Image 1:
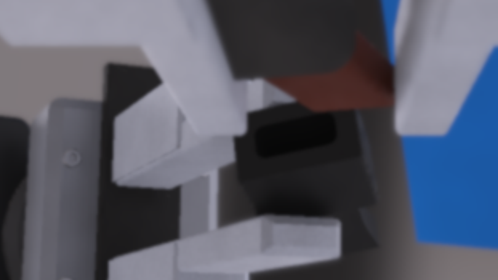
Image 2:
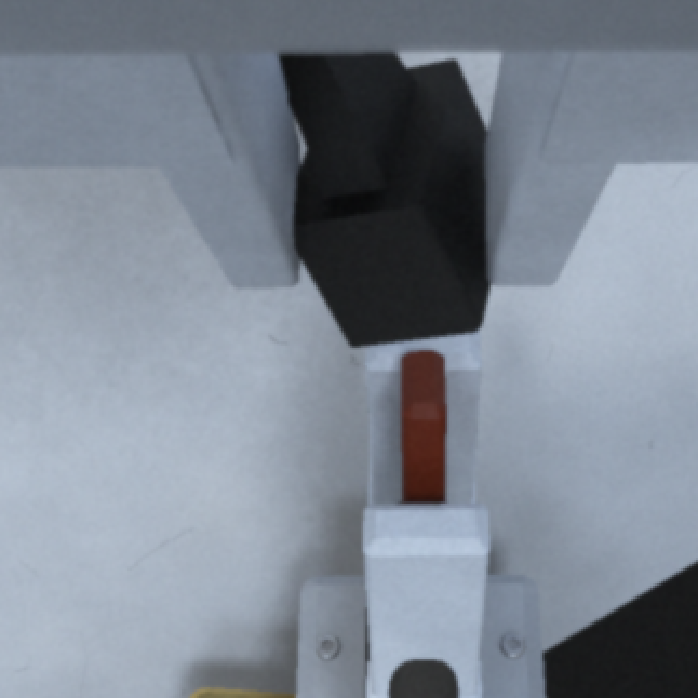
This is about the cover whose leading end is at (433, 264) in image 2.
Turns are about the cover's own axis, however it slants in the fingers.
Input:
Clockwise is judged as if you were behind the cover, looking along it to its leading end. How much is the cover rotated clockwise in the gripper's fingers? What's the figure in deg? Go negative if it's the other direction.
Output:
12
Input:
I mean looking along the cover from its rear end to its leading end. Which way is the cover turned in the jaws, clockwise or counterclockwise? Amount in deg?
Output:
12 degrees clockwise
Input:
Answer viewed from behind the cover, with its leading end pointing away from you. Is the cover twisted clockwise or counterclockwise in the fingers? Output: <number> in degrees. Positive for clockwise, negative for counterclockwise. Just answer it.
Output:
12
